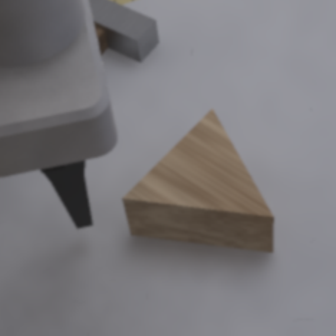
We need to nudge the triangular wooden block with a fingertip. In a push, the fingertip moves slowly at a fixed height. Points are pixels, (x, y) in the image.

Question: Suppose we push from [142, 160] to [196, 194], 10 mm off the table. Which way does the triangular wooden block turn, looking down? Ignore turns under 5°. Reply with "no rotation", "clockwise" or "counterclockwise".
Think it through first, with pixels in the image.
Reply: In the image, it goes mostly right.
The center of mass is at [204, 192]. Projected to the push's height, it's at [205, 200].
The push's line passes through the center of mass.
Pushing right, through the center of mass, slides it with almost no turn.
Answer: no rotation
